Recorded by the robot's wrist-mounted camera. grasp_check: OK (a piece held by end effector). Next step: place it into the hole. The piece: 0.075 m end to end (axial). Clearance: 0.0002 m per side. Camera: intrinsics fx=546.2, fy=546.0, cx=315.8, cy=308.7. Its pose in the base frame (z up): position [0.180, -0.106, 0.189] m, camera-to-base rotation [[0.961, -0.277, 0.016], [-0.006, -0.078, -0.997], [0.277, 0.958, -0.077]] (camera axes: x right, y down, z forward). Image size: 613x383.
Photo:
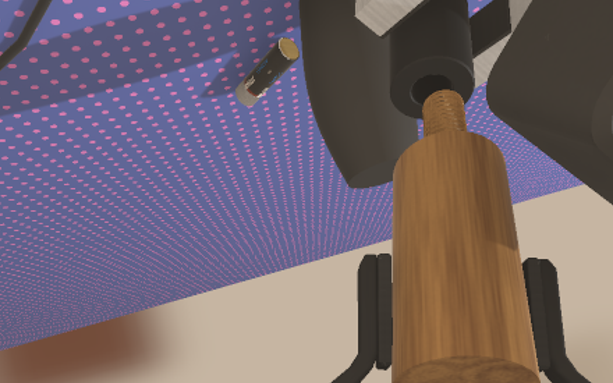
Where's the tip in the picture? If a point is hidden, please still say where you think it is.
(443, 106)

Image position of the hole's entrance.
(431, 91)

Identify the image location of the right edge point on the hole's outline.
(452, 88)

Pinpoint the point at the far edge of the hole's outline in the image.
(432, 105)

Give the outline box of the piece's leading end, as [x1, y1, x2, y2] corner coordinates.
[422, 89, 463, 123]

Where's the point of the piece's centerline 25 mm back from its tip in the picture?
(448, 179)

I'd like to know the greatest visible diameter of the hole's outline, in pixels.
42 px

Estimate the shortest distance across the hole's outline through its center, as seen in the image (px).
30 px

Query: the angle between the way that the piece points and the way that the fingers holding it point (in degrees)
18°

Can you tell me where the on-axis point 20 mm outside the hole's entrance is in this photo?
(434, 154)

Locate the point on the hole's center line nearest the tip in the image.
(433, 122)

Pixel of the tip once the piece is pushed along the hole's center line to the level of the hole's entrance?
(441, 75)

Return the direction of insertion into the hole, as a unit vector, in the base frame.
[0.30, -0.32, -0.90]

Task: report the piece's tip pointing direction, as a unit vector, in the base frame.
[0.32, -0.49, -0.81]

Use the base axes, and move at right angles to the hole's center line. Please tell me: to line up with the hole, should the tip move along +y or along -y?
-y

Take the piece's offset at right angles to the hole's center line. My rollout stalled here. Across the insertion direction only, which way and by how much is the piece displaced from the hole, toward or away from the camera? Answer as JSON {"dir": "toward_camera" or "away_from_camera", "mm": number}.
{"dir": "toward_camera", "mm": 4.7}

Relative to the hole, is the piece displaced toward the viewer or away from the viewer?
Toward the viewer

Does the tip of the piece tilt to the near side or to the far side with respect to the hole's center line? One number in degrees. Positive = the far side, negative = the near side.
11

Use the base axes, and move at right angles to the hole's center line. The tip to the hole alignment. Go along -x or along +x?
-x

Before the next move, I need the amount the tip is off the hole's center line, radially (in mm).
5.4 mm
